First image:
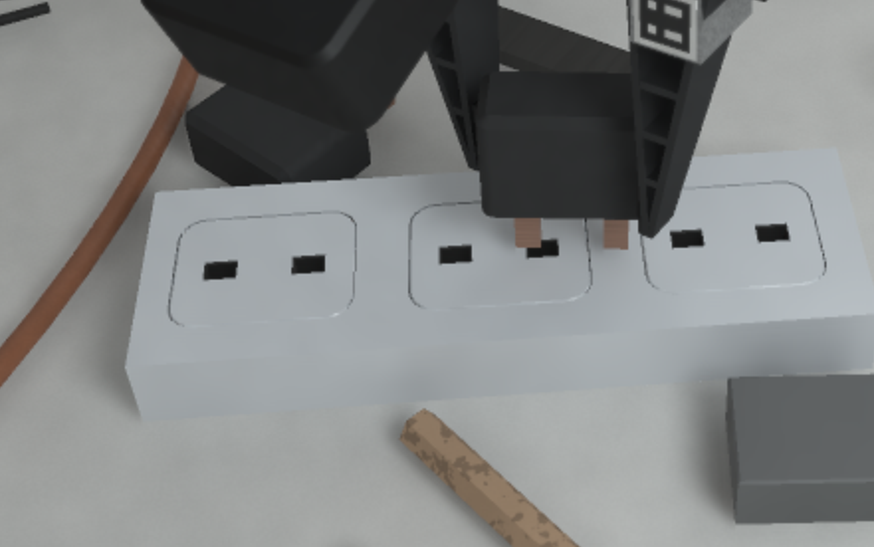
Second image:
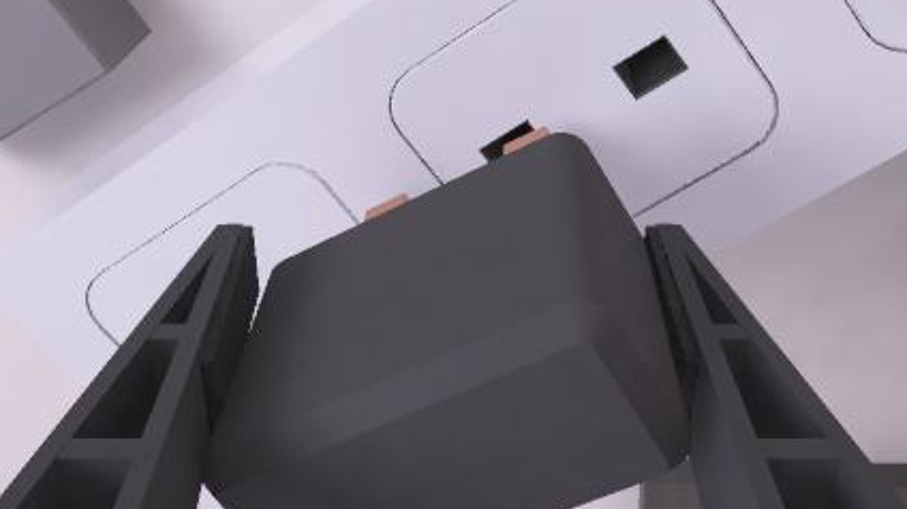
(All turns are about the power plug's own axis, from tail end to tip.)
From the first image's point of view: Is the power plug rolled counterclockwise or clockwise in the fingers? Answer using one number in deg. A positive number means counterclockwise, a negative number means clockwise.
30.3
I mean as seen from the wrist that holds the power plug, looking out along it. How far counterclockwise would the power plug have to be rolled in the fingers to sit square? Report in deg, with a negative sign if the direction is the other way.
-30.3
